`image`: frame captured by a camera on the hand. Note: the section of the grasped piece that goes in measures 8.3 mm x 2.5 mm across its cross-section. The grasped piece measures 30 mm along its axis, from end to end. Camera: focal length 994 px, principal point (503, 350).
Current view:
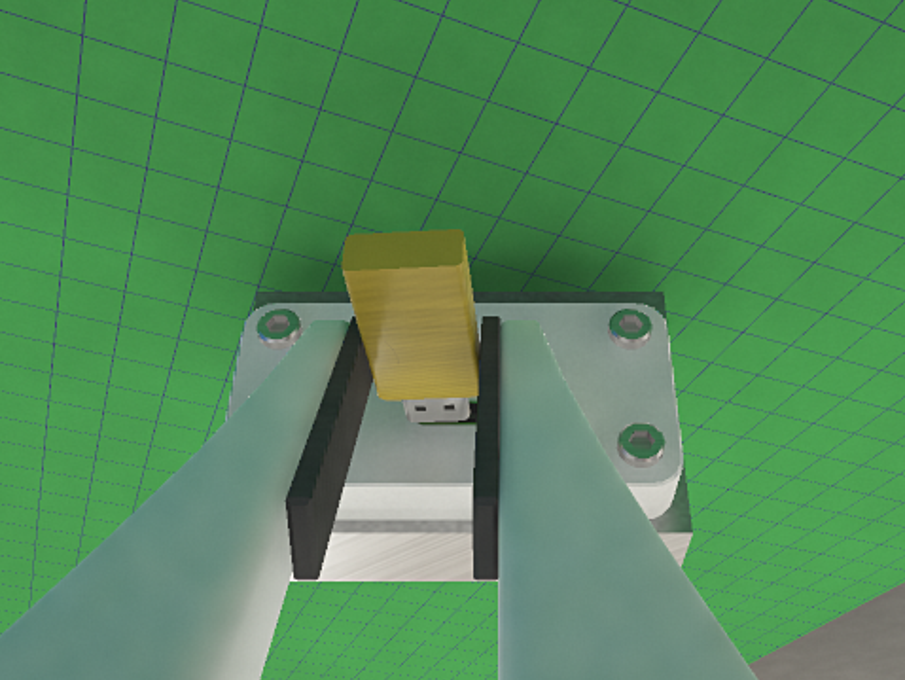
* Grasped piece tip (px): (438, 414)
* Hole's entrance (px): (449, 412)
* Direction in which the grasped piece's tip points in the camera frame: [0.07, 0.62, 0.78]
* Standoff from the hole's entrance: 2 mm
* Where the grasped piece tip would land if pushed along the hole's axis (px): (439, 424)
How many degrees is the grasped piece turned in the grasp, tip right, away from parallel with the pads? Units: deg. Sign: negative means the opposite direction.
+4.1
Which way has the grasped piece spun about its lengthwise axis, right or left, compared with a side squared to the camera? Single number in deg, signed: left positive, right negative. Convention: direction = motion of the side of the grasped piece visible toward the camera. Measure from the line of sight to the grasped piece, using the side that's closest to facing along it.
+12.3
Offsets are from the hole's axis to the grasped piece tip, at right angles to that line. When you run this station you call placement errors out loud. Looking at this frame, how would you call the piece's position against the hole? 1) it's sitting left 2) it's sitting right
1
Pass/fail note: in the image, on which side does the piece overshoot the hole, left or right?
Left
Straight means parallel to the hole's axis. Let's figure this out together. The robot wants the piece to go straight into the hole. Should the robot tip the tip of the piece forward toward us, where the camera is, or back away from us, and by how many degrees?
Back away from us, 3.2 degrees.
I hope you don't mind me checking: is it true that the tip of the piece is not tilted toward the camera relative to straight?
No
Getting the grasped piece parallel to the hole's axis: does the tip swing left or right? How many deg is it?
Left, 3.8°
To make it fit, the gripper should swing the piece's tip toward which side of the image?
Left
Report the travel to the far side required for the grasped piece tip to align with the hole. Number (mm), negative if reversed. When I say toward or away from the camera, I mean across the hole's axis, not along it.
+2
